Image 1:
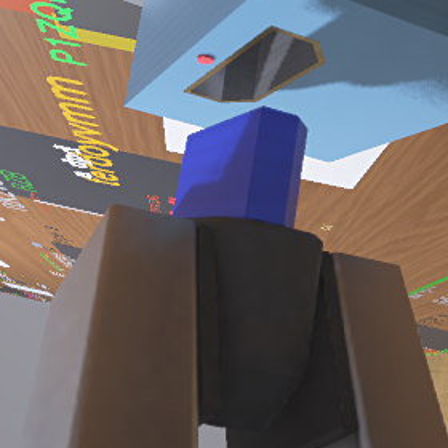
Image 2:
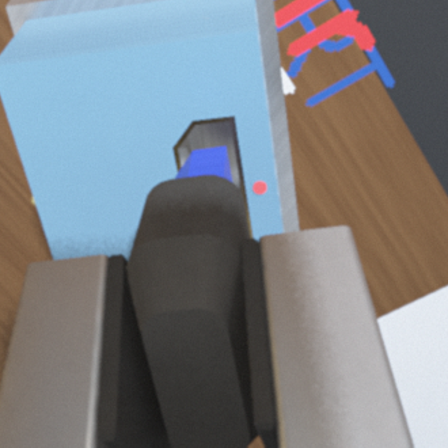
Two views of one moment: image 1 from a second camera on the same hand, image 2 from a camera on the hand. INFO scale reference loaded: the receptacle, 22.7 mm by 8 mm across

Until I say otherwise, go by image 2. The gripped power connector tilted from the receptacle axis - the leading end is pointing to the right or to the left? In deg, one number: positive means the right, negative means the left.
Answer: 1
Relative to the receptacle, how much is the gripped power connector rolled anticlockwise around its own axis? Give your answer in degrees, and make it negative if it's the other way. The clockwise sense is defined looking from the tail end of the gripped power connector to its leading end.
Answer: 2
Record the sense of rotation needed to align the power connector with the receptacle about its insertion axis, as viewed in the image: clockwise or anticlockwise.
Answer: clockwise
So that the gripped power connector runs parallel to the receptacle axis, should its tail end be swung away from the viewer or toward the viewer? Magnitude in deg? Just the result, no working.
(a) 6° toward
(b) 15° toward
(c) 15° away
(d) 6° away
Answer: d
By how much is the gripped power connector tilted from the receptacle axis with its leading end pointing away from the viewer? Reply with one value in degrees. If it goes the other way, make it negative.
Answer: 6
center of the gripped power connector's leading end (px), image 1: (248, 128)
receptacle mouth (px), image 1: (255, 73)
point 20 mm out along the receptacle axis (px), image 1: (236, 235)
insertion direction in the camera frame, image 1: [0.14, -0.93, 0.34]
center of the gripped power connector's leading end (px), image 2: (213, 221)
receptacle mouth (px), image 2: (213, 191)
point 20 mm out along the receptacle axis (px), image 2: (209, 284)
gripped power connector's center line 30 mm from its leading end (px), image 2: (198, 378)
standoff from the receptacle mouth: 7.2 mm
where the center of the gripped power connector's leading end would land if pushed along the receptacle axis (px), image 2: (214, 191)
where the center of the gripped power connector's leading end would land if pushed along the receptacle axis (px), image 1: (254, 73)
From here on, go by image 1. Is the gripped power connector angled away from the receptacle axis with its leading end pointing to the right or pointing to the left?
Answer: right
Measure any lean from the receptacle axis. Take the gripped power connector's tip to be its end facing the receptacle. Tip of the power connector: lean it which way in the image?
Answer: Left
